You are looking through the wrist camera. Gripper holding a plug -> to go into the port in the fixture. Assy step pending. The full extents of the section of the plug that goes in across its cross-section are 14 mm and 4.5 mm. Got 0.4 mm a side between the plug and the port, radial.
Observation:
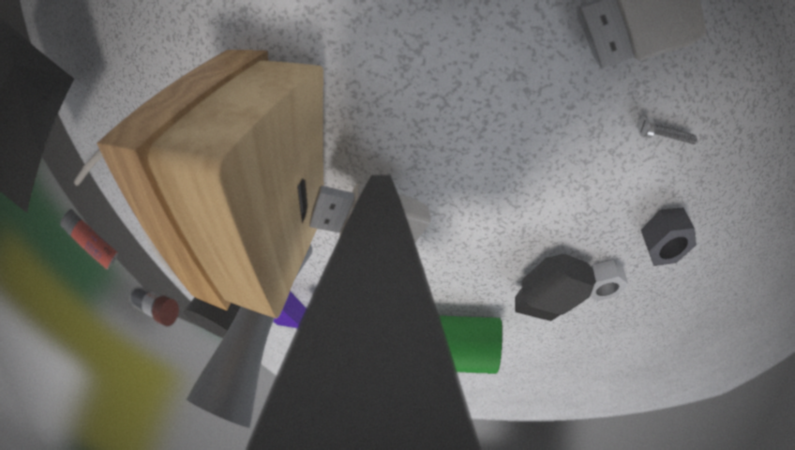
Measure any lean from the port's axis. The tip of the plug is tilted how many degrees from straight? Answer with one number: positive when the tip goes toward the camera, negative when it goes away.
+21°

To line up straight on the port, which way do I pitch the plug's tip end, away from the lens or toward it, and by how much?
Away from the lens, 21°

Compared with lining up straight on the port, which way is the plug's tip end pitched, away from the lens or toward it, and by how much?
Toward the lens, 21°

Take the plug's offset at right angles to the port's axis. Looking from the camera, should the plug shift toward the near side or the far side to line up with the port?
Far side
